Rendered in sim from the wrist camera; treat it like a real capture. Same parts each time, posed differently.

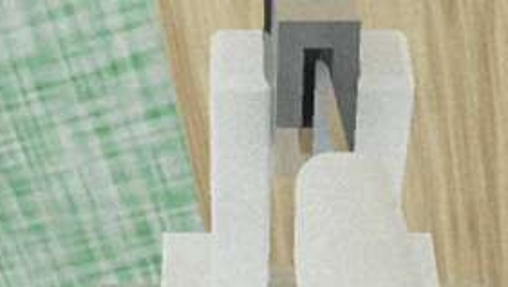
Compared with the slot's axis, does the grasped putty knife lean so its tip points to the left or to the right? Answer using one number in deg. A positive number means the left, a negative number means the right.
0
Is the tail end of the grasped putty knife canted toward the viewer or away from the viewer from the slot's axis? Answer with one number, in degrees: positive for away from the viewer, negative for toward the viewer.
0
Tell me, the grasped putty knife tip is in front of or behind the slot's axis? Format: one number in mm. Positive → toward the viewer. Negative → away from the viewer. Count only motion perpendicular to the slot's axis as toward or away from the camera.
0.5
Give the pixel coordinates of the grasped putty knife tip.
x=317, y=101
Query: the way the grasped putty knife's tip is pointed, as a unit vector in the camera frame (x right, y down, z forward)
[0.00, -0.51, 0.86]
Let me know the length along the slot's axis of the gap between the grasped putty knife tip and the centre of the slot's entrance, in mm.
1.3

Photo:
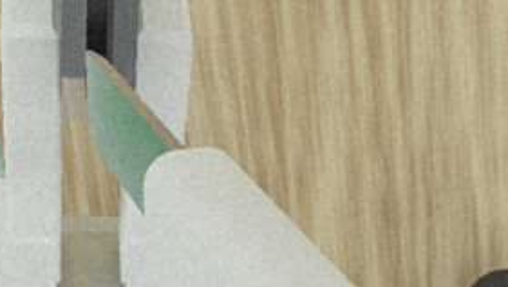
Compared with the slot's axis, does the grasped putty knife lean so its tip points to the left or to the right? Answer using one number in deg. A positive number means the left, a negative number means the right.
12
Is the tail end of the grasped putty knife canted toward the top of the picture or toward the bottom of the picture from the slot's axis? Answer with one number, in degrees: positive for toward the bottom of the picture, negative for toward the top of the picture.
1
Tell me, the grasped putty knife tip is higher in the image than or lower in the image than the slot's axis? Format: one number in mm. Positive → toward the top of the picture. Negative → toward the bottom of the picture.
0.1
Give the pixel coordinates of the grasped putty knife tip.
x=90, y=92
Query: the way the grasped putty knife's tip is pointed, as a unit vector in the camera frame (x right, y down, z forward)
[-0.32, -0.51, 0.80]
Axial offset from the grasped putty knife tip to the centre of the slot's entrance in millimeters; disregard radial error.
Hard to tell when looking along the axis: roughly 21 to 47 mm. A side view would help.

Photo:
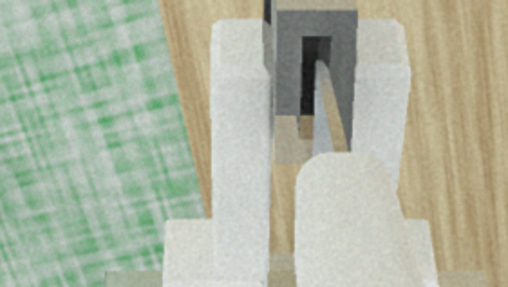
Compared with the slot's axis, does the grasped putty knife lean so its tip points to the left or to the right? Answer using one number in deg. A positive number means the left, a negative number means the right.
0
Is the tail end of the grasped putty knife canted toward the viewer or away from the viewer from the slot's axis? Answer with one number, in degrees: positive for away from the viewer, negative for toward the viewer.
0
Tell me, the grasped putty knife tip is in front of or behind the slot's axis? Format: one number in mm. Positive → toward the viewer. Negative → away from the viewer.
0.0
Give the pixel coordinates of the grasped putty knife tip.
x=317, y=101
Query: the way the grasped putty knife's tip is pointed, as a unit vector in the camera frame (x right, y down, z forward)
[0.00, -0.51, 0.86]
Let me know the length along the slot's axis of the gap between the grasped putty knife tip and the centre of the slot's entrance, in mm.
7.5

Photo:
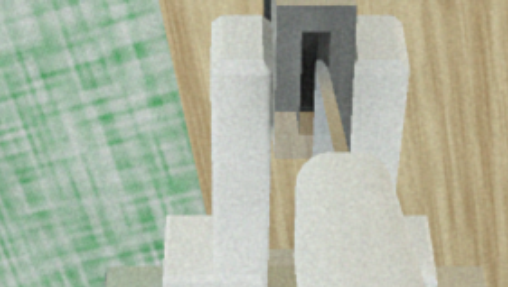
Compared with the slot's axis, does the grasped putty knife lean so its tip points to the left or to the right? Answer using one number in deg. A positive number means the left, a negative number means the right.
0
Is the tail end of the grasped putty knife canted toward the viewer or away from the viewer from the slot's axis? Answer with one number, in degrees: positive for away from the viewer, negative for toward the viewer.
0
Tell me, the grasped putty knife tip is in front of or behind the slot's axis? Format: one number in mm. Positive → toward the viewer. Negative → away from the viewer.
-0.2
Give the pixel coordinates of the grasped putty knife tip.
x=317, y=101
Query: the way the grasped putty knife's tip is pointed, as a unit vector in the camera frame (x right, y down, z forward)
[0.00, -0.51, 0.86]
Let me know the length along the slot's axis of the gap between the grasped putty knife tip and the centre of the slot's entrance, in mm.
9.6
